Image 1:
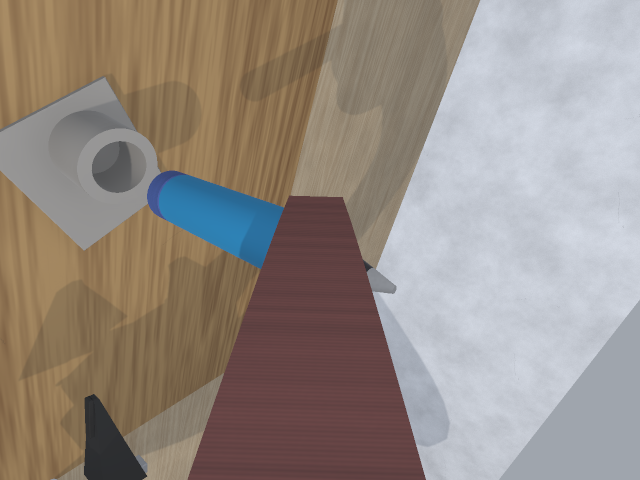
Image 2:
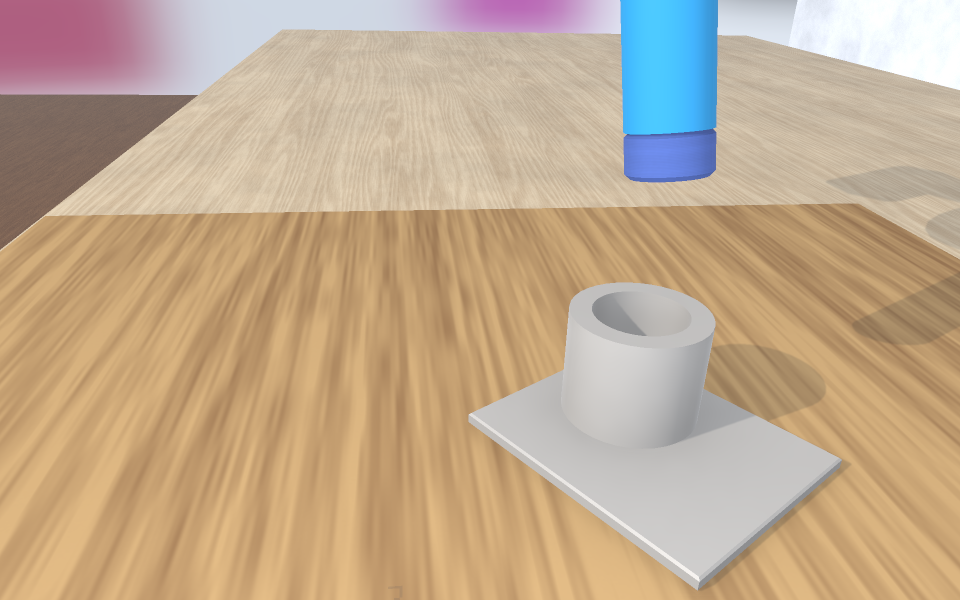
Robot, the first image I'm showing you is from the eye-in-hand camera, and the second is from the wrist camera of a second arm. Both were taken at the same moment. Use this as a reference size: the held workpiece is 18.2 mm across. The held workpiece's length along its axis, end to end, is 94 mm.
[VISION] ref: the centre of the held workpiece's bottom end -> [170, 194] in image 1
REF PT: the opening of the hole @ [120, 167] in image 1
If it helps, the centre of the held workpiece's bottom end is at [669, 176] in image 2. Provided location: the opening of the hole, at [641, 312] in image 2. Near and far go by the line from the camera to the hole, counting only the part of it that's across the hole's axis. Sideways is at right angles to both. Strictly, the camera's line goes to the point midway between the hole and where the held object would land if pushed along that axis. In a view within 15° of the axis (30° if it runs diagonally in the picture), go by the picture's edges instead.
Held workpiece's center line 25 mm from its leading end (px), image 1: [208, 211]
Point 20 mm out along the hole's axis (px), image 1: [147, 185]
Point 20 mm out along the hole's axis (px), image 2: [652, 228]
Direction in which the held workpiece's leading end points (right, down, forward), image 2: [0.08, 0.96, 0.28]
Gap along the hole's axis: 31.0 mm
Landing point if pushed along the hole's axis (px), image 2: [649, 310]
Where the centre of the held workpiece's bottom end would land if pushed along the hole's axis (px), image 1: [126, 165]

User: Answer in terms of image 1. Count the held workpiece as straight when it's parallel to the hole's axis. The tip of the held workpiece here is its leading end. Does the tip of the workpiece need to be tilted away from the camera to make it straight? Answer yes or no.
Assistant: no

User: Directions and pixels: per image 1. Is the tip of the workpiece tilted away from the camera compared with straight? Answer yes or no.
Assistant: yes

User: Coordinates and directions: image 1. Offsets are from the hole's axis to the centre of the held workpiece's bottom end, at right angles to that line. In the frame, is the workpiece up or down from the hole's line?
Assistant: It's up from the line in the frame.

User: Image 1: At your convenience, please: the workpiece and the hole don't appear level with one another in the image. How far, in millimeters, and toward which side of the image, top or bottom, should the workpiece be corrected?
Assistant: Toward the bottom, 2.0 mm

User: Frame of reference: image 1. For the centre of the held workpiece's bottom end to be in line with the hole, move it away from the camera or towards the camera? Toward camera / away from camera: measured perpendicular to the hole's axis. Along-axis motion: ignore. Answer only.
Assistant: Towards

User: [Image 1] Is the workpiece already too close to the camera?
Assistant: No

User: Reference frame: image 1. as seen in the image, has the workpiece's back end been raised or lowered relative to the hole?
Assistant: it's been raised.

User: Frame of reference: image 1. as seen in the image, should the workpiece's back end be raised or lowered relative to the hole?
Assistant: it should be lowered.

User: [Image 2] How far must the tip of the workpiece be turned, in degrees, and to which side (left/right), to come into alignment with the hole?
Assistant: 8 degrees, left

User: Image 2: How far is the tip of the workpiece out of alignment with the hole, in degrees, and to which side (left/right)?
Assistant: 8 degrees, right

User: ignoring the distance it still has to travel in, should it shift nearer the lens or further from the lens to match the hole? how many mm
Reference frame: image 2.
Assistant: nearer the lens, 1.6 mm
